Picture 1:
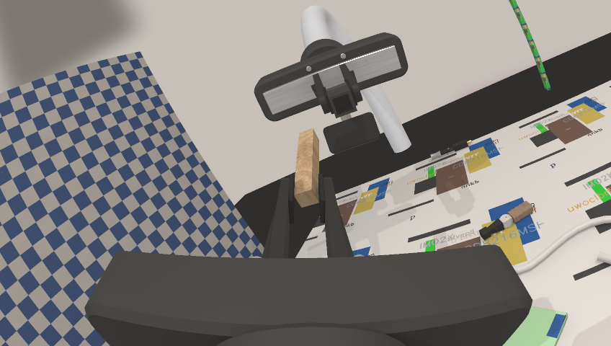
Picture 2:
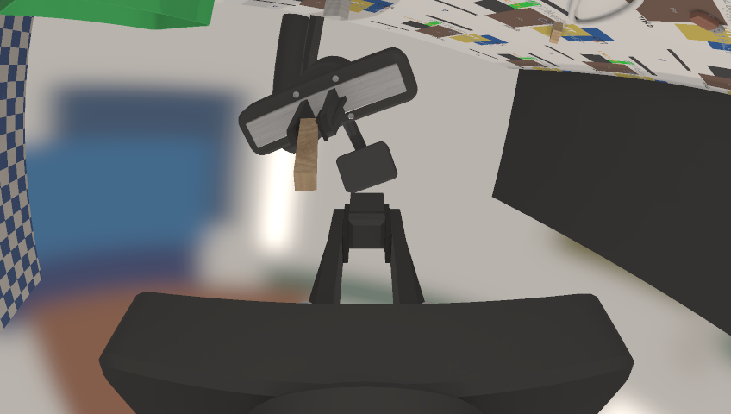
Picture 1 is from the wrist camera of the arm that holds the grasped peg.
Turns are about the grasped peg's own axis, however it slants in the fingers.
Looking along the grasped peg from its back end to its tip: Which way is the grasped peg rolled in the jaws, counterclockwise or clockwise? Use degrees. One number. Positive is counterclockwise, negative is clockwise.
23
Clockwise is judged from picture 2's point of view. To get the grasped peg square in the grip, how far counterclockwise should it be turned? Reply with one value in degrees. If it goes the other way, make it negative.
23
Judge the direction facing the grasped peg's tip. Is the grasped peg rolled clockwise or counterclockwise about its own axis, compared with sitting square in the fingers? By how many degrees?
23° clockwise
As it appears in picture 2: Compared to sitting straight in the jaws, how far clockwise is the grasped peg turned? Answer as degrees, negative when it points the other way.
23
